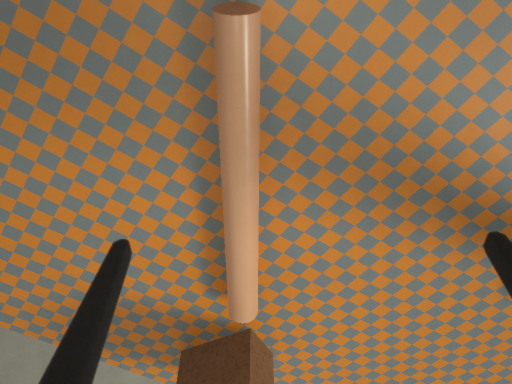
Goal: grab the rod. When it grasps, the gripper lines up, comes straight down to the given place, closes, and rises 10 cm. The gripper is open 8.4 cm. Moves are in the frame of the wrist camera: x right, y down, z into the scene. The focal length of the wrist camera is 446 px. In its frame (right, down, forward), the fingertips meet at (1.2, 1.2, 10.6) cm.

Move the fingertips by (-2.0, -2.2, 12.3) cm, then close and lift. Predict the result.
It's held firmly, and lifts cleanly.

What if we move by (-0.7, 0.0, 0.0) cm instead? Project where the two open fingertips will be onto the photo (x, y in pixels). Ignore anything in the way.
(102, 246) and (456, 239)

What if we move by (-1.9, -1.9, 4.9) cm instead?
(115, 175) and (357, 170)

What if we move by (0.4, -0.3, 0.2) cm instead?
(147, 232) and (496, 225)

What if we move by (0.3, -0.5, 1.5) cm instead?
(156, 222) and (466, 215)
